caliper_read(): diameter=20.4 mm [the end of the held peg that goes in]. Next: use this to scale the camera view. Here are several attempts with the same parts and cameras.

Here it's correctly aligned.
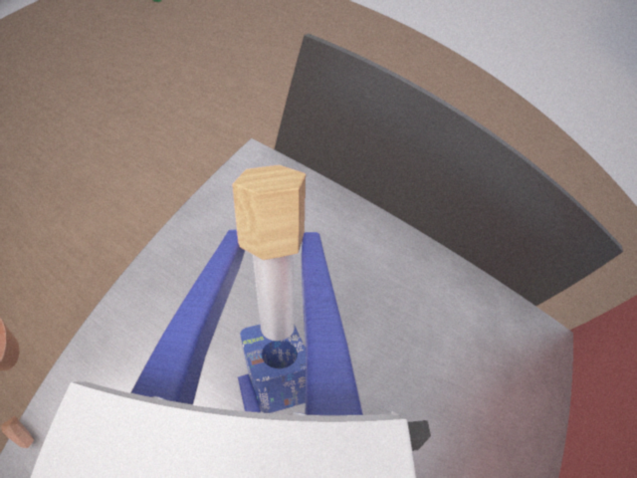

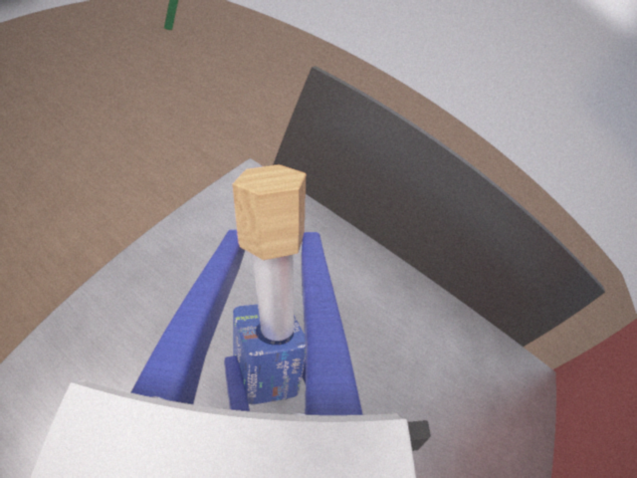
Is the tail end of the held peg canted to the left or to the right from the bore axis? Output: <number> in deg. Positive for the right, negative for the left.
-7
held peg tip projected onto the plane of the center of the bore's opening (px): [277, 334]
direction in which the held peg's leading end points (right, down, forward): [-0.03, 0.83, 0.56]

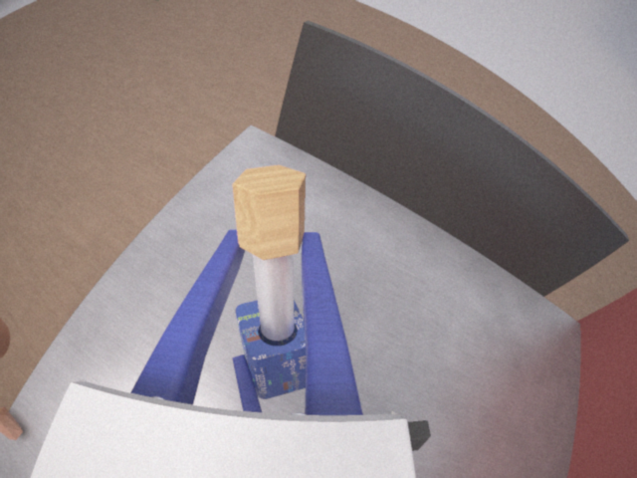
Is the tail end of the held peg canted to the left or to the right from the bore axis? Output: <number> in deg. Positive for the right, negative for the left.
0
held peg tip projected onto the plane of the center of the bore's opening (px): [277, 329]
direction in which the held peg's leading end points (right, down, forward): [-0.03, 0.83, 0.56]

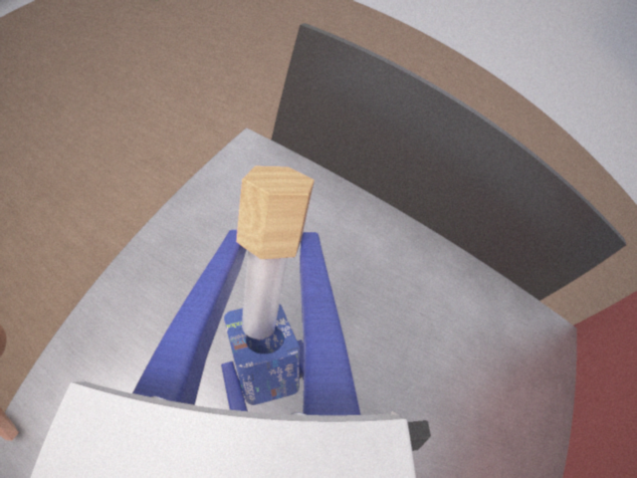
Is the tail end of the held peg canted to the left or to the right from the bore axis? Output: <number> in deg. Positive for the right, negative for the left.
9
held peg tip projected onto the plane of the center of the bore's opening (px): [258, 333]
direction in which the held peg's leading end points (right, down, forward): [-0.19, 0.81, 0.55]

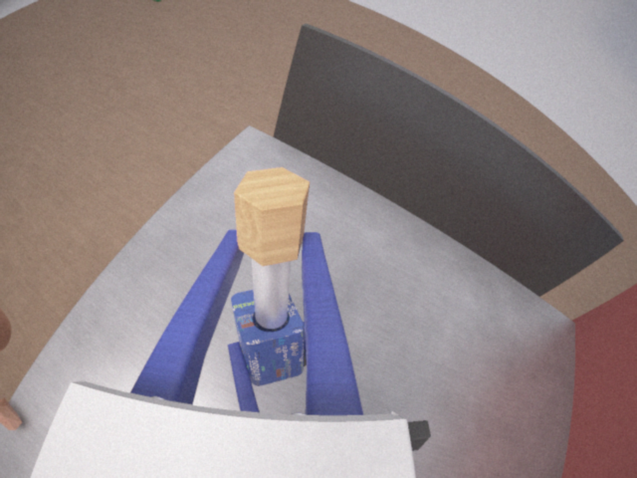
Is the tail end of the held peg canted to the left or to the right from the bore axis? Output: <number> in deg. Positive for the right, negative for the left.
2
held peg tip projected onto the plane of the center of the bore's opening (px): [271, 318]
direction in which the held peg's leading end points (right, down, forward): [-0.10, 0.72, 0.69]

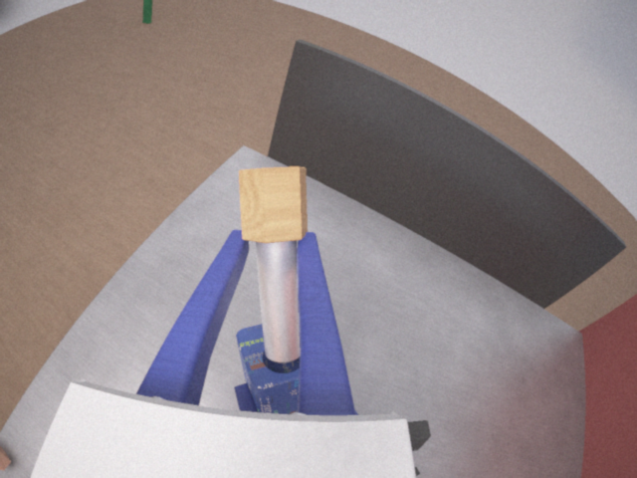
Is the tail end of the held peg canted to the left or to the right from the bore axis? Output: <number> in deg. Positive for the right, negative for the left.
-1
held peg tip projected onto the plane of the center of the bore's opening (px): [284, 360]
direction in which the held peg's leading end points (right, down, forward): [0.03, 0.98, 0.20]

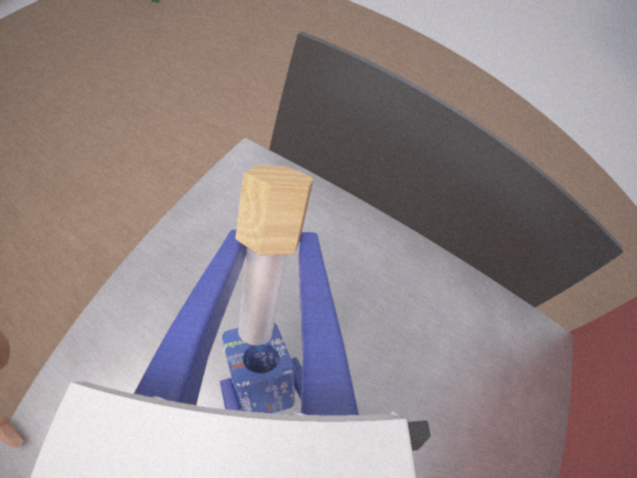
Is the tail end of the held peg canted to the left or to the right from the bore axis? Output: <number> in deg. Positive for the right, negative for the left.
11
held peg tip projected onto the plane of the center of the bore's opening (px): [258, 356]
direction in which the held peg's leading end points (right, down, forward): [-0.21, 0.86, 0.46]

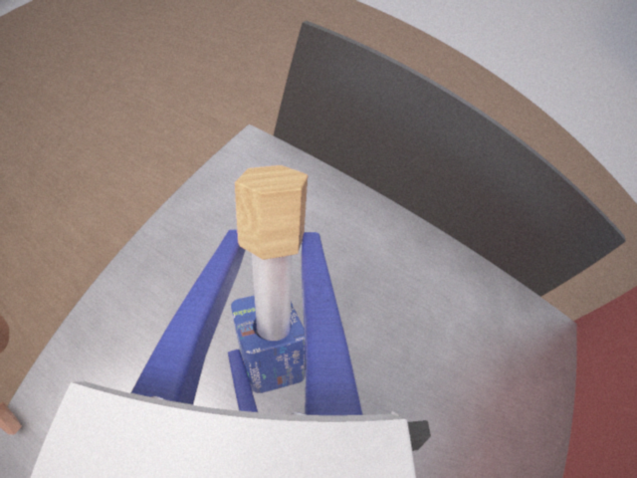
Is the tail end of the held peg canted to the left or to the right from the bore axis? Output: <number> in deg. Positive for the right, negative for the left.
2
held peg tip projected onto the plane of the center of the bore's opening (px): [273, 331]
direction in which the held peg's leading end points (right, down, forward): [-0.07, 0.83, 0.55]
